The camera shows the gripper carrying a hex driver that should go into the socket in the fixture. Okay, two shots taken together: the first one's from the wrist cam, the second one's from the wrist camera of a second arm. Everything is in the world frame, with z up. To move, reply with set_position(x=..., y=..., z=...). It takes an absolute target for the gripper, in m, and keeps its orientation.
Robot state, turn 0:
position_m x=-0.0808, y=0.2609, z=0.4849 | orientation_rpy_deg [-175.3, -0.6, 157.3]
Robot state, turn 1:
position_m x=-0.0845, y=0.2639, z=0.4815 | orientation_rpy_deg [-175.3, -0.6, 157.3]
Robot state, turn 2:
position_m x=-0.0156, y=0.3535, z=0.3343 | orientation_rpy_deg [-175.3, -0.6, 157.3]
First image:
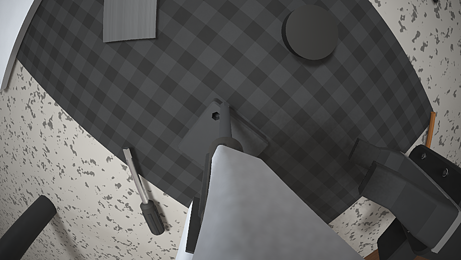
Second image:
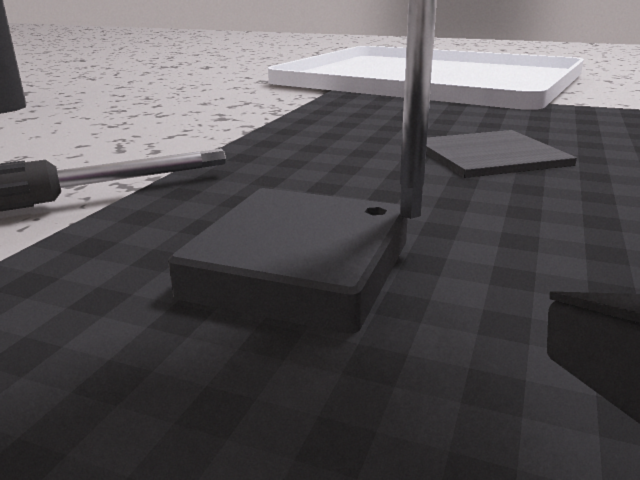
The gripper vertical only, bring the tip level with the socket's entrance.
set_position(x=-0.0156, y=0.3535, z=0.3339)
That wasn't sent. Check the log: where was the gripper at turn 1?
x=-0.0845, y=0.2639, z=0.4815
